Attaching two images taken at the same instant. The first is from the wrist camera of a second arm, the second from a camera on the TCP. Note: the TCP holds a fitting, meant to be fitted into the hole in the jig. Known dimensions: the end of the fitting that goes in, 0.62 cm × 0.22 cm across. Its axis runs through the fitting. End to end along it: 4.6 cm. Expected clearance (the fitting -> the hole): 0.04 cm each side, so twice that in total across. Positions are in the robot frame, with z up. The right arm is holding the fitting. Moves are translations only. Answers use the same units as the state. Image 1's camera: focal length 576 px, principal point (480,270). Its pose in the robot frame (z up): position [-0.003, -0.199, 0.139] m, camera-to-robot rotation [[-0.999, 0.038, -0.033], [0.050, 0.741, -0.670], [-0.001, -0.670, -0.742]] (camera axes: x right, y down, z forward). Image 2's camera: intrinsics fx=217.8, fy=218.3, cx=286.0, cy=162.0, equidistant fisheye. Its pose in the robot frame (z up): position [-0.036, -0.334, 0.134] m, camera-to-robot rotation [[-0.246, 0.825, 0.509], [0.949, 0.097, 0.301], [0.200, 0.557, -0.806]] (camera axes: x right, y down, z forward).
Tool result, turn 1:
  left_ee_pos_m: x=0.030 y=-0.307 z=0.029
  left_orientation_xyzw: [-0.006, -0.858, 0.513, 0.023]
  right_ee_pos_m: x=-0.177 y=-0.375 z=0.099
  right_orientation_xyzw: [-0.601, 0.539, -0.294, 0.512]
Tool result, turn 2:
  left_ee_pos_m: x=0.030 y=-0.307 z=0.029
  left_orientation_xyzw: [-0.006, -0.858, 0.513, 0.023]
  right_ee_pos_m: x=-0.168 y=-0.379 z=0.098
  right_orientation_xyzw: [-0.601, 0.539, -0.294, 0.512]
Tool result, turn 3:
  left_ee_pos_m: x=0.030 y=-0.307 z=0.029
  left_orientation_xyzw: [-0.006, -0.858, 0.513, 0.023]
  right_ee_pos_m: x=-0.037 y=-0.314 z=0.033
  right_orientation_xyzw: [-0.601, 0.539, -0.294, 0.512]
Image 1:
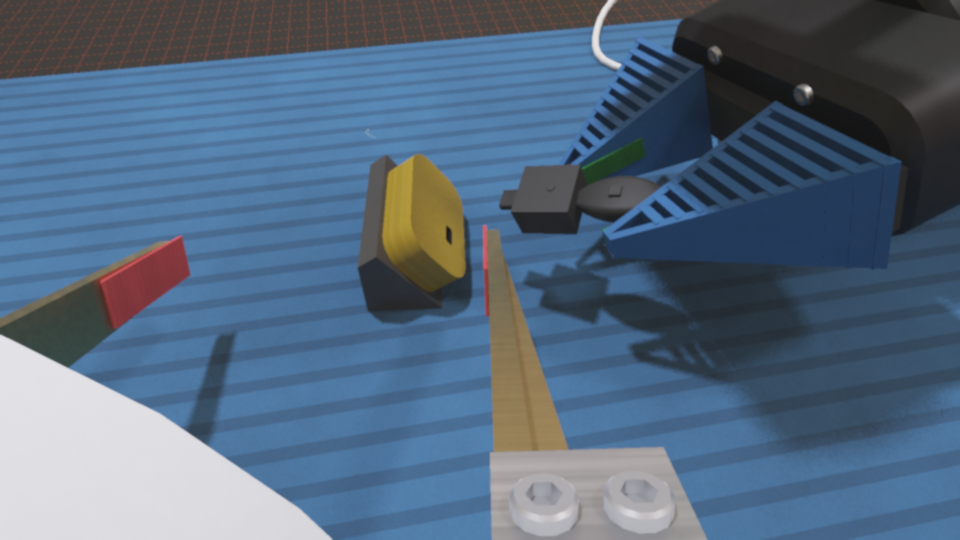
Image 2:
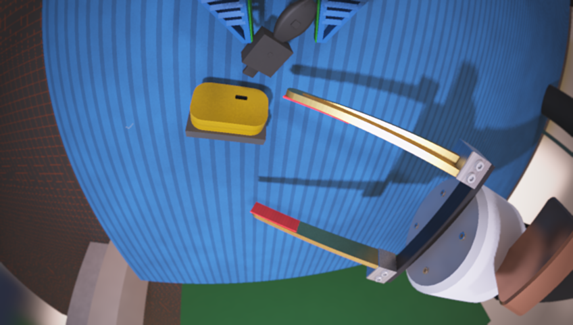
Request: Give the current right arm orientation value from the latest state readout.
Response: [-0.601, 0.539, -0.294, 0.512]
